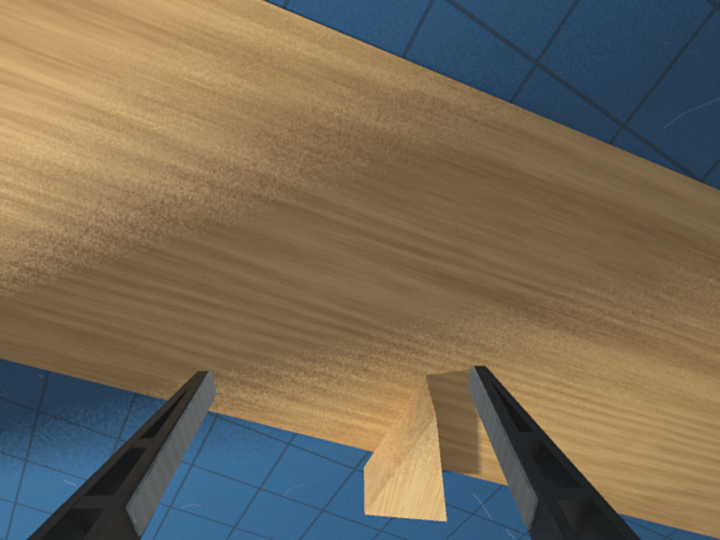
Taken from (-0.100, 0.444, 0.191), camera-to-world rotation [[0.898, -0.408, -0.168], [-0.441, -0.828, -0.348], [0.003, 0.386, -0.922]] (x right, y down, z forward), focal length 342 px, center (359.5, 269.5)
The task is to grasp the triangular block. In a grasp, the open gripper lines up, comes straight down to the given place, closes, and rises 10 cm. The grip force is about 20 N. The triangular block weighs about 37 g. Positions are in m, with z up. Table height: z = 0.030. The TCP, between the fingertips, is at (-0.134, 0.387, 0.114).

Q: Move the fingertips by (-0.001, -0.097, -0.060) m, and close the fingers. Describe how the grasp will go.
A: It's held firmly, and lifts cleanly.
